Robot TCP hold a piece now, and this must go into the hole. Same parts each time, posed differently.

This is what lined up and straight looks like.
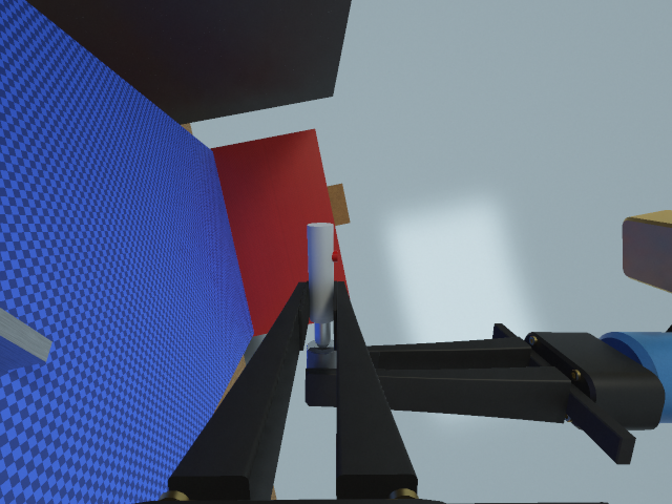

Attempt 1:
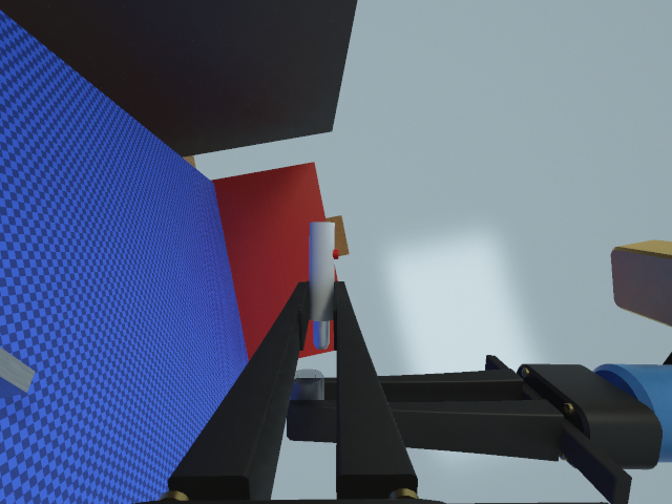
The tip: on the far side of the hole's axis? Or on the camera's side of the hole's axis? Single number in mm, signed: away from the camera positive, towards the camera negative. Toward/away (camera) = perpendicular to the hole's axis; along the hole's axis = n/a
2.3
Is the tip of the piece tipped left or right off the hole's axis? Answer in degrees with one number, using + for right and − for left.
-1
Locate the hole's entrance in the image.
(306, 375)
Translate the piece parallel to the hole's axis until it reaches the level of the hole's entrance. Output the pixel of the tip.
(321, 373)
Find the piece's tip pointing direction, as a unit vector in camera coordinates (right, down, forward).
[0.00, 1.00, 0.02]
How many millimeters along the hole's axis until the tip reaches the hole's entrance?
12.2 mm

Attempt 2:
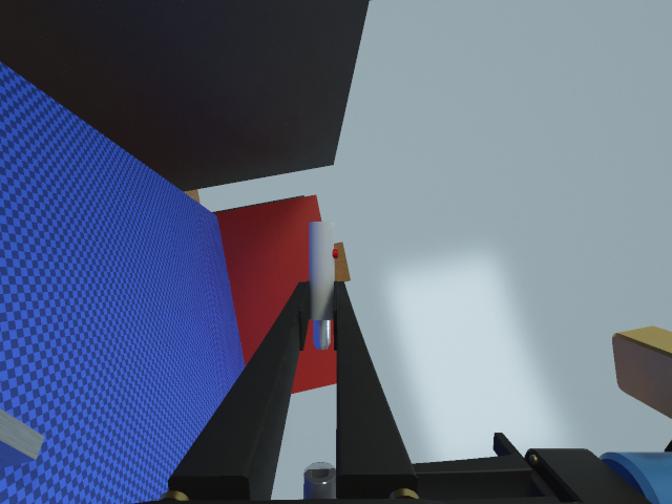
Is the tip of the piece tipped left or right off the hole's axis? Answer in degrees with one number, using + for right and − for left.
-1
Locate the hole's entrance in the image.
(320, 471)
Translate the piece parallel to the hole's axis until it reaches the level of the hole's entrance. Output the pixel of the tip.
(323, 471)
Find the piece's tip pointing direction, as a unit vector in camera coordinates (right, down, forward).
[0.00, 1.00, -0.05]
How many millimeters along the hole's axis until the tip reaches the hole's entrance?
59.0 mm
